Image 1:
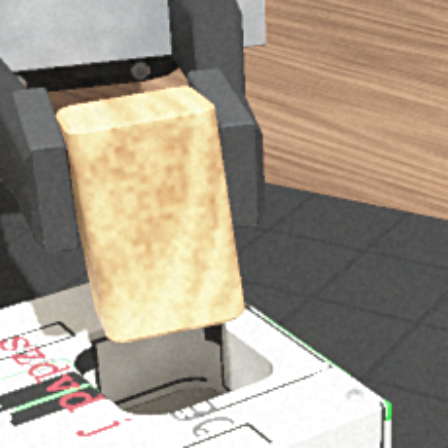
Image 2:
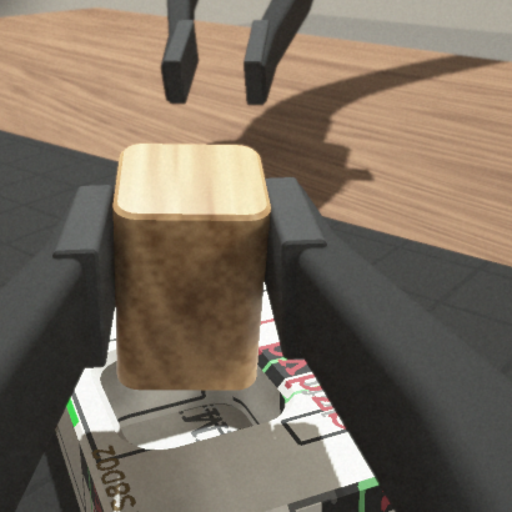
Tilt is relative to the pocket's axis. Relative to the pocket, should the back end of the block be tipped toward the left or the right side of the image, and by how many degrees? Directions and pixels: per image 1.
Toward the right side, 5 degrees
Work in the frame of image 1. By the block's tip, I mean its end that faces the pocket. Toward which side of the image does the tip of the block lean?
Right
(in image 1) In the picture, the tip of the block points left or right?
right
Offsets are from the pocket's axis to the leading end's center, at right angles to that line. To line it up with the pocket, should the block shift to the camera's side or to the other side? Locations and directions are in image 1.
the camera's side
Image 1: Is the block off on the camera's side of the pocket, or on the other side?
the other side
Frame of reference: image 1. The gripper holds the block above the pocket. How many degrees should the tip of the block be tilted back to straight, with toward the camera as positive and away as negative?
-10°
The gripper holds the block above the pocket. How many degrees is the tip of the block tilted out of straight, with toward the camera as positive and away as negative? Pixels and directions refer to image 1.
+10°
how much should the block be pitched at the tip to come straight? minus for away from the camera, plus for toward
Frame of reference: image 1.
-10°
